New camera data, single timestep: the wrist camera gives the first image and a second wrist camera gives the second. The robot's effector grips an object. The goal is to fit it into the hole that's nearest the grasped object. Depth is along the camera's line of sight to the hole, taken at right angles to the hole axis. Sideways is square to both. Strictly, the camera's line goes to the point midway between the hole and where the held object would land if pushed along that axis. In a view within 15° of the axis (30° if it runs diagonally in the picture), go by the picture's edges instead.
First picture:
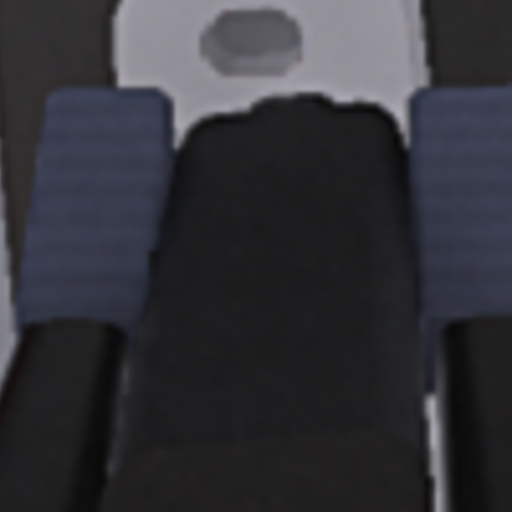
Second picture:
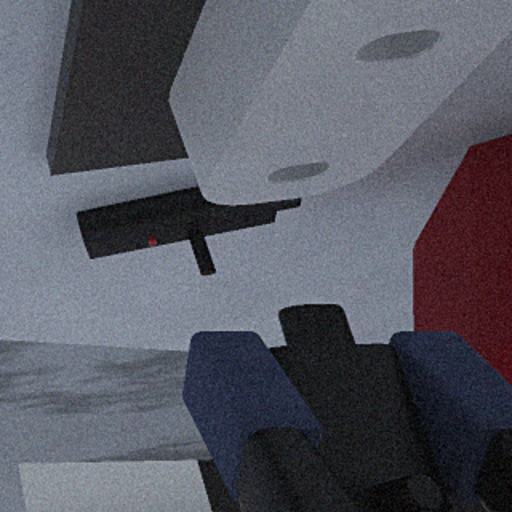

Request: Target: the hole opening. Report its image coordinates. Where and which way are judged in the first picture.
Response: (252, 44)

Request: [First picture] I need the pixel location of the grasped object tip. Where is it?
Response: (293, 126)

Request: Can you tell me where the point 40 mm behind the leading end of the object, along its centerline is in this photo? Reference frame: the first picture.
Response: (272, 449)

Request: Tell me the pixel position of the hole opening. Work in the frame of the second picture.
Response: (299, 173)

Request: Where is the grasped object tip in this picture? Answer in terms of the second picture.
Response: (309, 309)

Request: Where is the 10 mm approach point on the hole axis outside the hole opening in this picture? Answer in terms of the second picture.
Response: (328, 239)

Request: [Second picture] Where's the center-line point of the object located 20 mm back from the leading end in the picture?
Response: (364, 482)

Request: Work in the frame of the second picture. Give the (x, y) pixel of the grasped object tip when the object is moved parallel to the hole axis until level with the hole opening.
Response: (257, 179)

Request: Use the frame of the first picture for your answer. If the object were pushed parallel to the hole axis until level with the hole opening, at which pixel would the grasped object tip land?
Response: (319, 36)

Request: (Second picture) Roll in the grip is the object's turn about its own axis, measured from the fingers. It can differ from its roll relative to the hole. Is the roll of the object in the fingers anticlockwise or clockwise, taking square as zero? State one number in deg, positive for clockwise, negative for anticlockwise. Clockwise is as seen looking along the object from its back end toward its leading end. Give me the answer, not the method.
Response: -5

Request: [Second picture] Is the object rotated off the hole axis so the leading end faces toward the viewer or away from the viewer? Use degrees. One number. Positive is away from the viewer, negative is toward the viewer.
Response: +3

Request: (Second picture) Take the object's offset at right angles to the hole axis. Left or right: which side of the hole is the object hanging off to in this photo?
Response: left

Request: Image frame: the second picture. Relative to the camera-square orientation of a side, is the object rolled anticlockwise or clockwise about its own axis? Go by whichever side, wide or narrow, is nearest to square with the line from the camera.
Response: clockwise

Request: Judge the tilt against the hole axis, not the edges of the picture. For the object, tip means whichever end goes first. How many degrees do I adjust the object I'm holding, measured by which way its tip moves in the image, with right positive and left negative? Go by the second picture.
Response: -4°

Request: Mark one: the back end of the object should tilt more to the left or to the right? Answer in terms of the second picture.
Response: right

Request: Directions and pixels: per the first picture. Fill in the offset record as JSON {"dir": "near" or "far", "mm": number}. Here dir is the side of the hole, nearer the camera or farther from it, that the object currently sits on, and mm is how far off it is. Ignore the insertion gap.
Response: {"dir": "near", "mm": 2.7}

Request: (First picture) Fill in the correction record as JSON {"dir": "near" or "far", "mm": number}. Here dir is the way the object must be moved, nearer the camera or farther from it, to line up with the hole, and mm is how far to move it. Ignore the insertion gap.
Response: {"dir": "far", "mm": 2.7}

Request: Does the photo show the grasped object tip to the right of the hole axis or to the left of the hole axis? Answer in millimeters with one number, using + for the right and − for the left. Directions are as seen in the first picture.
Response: +5.3

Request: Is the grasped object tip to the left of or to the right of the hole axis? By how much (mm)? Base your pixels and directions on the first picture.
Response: right, 5.3 mm
